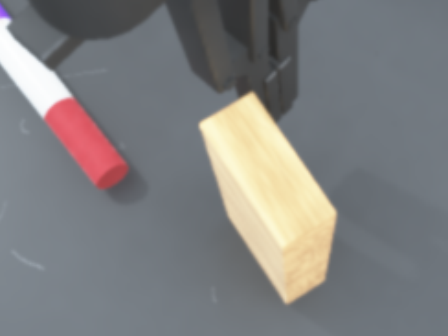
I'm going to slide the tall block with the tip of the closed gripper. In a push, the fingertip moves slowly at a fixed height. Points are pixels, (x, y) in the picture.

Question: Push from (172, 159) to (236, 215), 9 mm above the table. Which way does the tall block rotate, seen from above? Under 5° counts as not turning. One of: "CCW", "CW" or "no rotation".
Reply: no rotation
